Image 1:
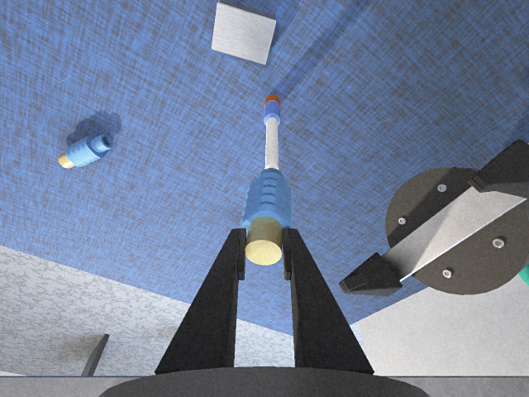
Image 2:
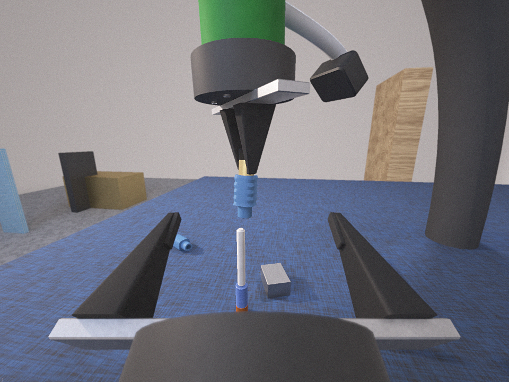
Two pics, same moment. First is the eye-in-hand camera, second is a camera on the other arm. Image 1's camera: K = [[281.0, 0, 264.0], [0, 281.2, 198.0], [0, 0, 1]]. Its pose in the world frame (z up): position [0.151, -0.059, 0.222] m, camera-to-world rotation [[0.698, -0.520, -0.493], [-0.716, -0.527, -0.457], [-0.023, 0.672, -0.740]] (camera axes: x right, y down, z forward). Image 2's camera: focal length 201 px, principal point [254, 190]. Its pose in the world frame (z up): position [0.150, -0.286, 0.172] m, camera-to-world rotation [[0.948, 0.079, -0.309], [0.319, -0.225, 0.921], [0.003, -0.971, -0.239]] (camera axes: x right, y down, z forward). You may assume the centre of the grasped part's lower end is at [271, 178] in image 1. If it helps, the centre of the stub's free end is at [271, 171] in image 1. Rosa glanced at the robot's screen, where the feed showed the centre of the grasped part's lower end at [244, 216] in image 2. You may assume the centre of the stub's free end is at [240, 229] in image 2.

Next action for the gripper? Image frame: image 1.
Tilt the grasped part's tail end 3.2 deg to the right and 4.5 deg away from the viewer, pivoting on its leading end. Move the grasped part 4.1 mm away from the viewer. Then slide it straight on.

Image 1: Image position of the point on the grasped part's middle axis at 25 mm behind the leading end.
[268, 208]

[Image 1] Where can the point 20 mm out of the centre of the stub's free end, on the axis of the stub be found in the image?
[271, 194]

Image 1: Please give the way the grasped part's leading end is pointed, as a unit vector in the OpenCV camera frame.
[0.08, -0.61, 0.79]

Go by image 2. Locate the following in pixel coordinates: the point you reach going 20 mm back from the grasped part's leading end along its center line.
[245, 195]

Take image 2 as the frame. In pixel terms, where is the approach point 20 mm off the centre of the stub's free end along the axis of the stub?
[240, 208]

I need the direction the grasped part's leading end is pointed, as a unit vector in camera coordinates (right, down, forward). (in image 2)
[-0.05, 0.99, 0.15]

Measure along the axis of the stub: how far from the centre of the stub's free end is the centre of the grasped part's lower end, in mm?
11.6 mm

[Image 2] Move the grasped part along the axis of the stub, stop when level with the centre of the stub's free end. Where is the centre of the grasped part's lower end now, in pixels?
[244, 228]

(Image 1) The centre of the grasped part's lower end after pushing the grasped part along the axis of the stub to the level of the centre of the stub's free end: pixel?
[271, 165]

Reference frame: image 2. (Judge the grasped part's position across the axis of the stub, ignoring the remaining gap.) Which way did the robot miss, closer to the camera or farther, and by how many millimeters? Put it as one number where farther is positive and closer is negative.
+1.8 mm

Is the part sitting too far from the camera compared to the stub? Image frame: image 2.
Yes

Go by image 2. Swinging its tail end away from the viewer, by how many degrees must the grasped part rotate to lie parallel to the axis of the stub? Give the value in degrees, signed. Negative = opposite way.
-4.7

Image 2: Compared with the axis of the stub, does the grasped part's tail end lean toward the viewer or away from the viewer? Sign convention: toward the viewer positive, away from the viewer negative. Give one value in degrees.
-4.7
